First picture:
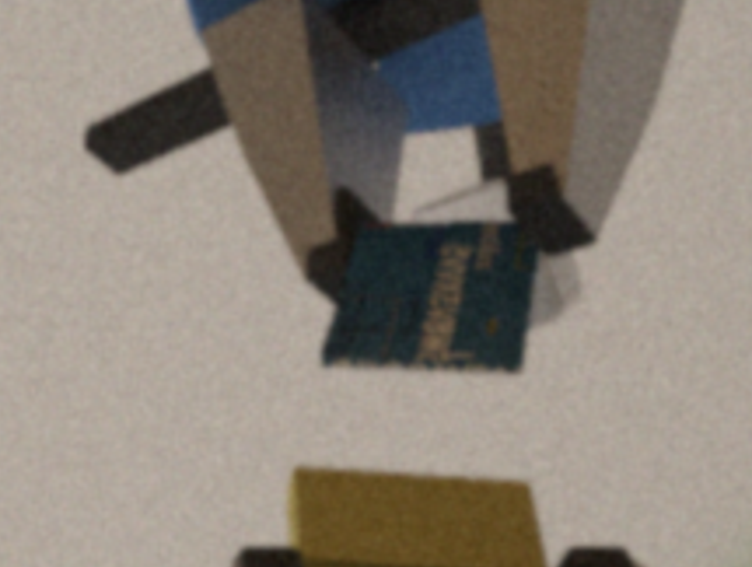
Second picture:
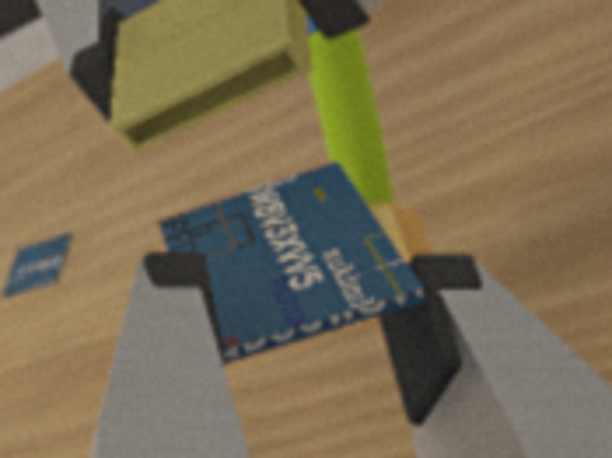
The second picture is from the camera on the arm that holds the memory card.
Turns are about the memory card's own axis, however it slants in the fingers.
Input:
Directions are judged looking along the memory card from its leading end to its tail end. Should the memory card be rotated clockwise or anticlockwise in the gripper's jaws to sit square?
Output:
anticlockwise
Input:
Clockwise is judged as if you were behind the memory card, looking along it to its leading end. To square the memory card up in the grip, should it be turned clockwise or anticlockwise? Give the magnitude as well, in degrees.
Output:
clockwise, 23 deg
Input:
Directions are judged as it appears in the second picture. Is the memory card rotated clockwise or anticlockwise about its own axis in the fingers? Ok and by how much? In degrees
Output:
anticlockwise, 23 deg
